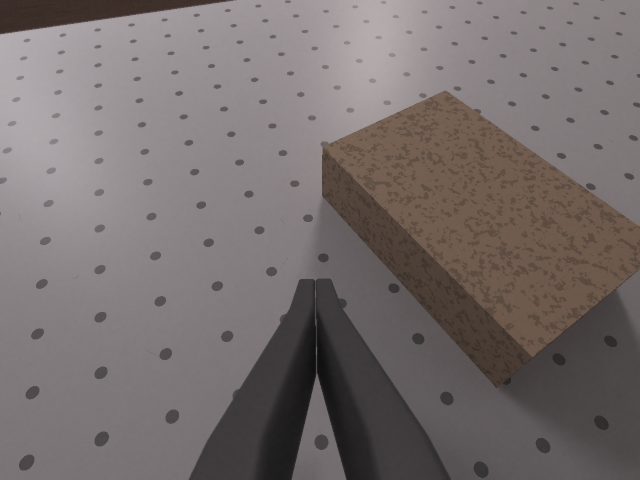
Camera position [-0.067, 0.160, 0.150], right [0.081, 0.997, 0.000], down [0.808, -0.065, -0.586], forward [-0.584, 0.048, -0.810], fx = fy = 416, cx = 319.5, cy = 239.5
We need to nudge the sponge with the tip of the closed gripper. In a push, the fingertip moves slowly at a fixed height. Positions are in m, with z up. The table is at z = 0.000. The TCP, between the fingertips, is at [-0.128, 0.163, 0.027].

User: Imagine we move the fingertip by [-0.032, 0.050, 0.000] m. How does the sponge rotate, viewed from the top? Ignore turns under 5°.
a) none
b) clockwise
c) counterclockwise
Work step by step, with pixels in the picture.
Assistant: The push goes from [315, 311] to [443, 225].
In the picture, it goes mostly right.
The center of mass is at [467, 216]. Projected to the push's height, it's at [475, 198].
The push's line passes through the center of mass.
Pushing right, through the center of mass, slides it with almost no turn.
Answer: a

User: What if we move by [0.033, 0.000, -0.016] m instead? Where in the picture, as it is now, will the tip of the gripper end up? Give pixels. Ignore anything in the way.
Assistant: [324, 433]

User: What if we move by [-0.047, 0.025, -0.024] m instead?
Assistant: [365, 235]

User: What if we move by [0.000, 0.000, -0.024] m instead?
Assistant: [316, 340]

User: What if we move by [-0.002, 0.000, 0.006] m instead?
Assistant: [315, 297]

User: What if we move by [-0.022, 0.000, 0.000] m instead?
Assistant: [311, 256]

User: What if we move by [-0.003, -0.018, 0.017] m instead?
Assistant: [252, 280]
